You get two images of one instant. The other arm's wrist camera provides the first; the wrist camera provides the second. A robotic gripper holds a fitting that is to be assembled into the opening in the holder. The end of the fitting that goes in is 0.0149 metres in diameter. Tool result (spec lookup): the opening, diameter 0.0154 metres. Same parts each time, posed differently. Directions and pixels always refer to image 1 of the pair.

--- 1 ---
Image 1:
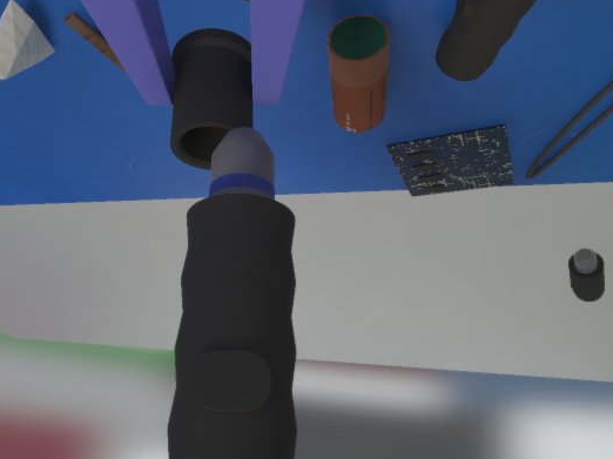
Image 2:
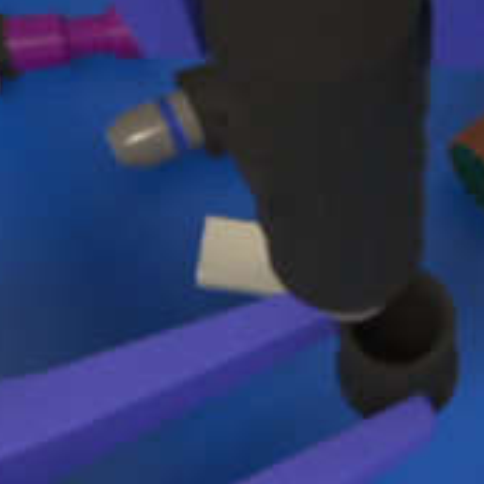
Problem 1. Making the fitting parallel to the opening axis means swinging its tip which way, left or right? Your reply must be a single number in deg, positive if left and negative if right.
1
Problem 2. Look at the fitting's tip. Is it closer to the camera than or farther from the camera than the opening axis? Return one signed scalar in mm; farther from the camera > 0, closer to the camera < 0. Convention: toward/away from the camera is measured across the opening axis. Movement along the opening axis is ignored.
-4.7
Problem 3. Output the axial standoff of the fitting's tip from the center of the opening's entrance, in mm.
0.3 mm

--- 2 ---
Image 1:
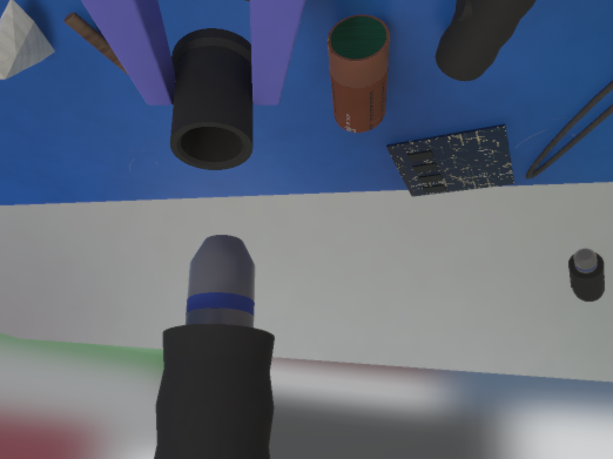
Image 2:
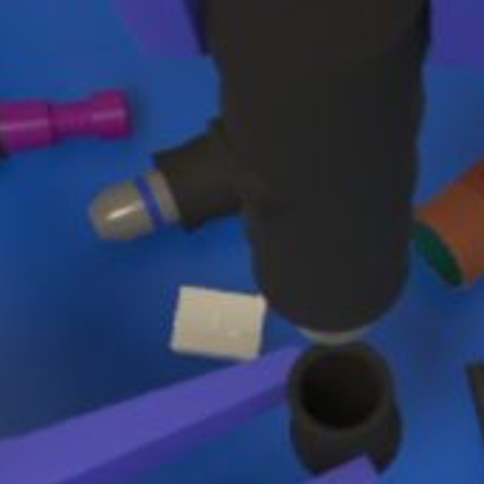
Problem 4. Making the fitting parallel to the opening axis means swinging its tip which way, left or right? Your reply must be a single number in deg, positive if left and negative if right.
1
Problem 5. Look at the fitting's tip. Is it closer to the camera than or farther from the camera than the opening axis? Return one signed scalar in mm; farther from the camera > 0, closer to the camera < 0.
2.0
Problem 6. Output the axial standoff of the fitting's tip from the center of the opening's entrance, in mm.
24.6 mm

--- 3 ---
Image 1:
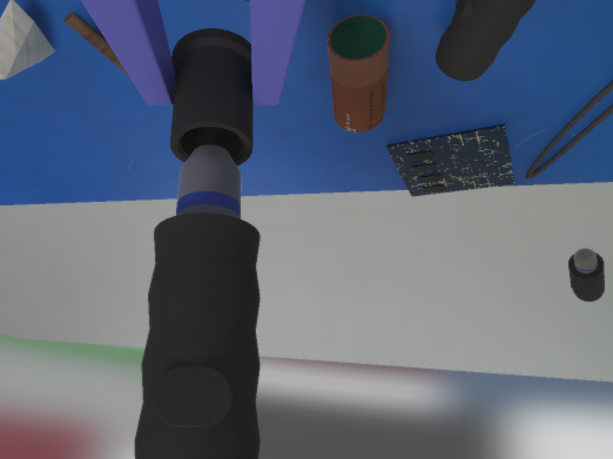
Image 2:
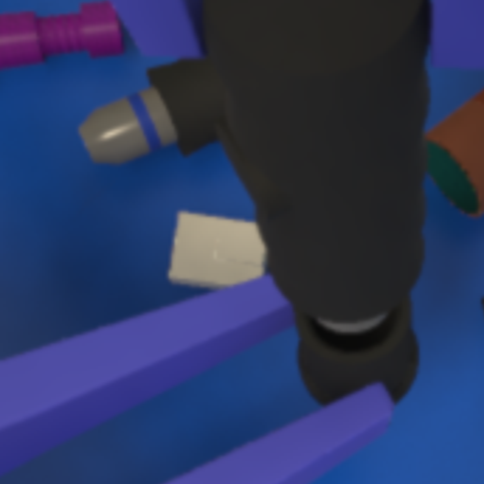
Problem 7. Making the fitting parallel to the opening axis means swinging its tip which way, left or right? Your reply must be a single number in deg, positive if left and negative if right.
0
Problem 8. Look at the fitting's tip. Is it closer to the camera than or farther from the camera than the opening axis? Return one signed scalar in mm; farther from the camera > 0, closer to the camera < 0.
0.0
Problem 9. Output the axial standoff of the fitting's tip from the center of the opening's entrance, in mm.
2.2 mm
